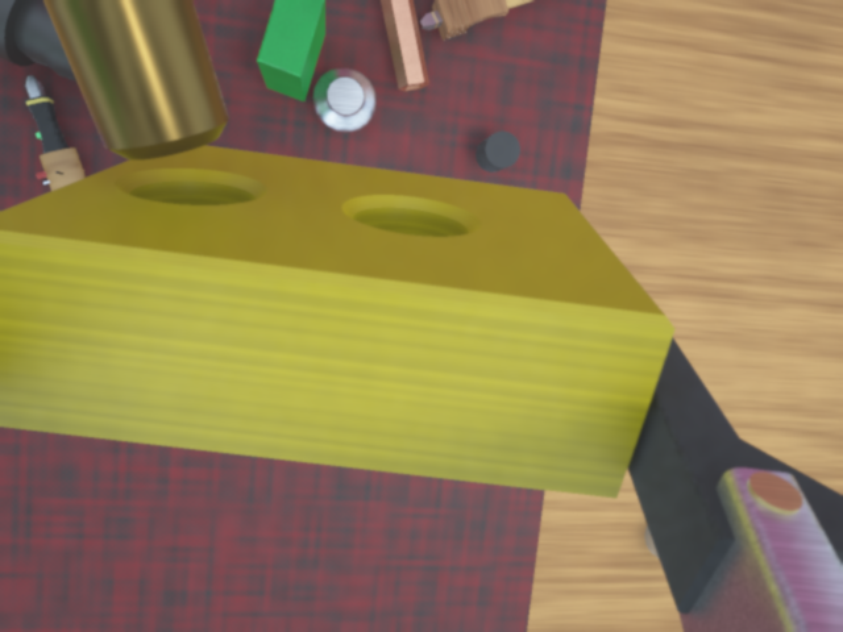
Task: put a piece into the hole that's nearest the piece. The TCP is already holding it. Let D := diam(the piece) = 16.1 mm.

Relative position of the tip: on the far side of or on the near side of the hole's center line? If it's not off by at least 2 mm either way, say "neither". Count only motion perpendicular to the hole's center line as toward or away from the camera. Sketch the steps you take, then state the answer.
Tip at [173, 146], hole at [194, 185]
Gap along the axis ≈ 6.1 mm
Pushed straight in, it lands at [175, 191]
Its miss has a component of 6.6 px to the near side
Scale that way ≈ 1.83 px/mm
Offset = 6.6 / 1.83 = 3.6 mm
Answer: Near side

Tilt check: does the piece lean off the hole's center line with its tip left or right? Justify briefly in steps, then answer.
Tip at [173, 146]
10 mm back along its center line: [145, 67]
If it were straight, that would be at [169, 66]
The difference has a component of 25.1 px left
At about 8.64 px/mm, that's 25.1 / 8.64 = 2.9 mm
Its back end leans asin(2.9 / 10) = 17° that way, so its tip points right
Answer: Right

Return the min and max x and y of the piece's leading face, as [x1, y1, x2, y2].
[126, 133, 218, 160]

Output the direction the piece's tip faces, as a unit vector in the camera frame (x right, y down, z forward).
[0.16, 0.86, 0.49]

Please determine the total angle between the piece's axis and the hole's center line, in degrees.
17
